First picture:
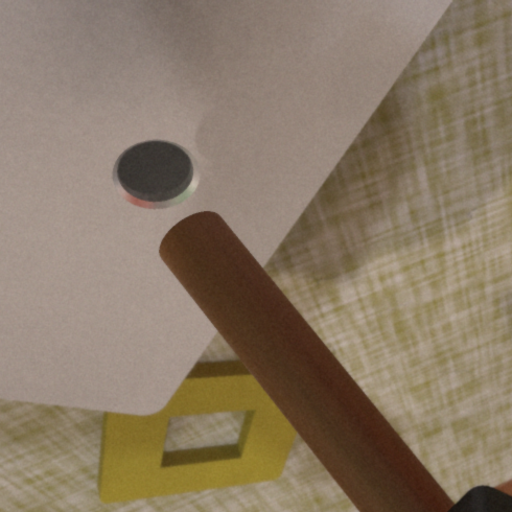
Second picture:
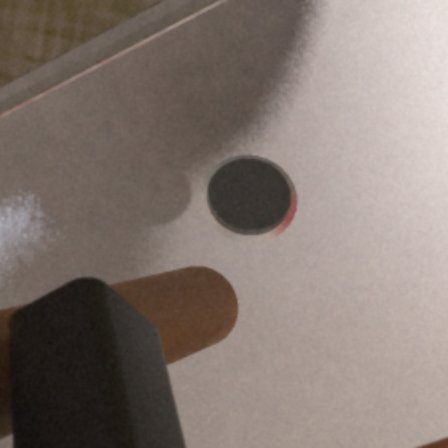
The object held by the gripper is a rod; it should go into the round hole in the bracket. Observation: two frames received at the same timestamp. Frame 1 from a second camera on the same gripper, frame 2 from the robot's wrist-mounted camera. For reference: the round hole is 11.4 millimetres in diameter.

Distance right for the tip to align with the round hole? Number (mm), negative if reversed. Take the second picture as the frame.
3.2

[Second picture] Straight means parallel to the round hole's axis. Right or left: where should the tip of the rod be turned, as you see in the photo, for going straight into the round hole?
left

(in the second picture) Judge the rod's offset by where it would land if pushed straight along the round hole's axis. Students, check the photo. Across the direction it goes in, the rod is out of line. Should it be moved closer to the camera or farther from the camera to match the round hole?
Closer

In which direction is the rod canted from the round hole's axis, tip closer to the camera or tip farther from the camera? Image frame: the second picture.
Farther

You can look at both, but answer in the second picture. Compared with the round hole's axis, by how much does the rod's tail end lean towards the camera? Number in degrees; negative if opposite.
18
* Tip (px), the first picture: [191, 238]
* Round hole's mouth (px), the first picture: [157, 175]
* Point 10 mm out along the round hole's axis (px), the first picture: [170, 217]
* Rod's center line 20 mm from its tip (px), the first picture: [278, 347]
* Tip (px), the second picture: [198, 306]
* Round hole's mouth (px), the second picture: [248, 199]
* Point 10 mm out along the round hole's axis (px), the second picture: [242, 228]
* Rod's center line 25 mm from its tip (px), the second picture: [124, 330]
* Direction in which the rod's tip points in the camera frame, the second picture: [0.45, 0.03, 0.89]
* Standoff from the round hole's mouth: 22.5 mm
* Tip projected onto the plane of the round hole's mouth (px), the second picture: [216, 232]
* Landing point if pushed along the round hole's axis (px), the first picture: [159, 139]

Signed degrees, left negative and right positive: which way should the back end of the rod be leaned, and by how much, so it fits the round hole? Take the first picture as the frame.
-18°

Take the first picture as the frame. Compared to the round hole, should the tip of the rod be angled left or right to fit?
Right.
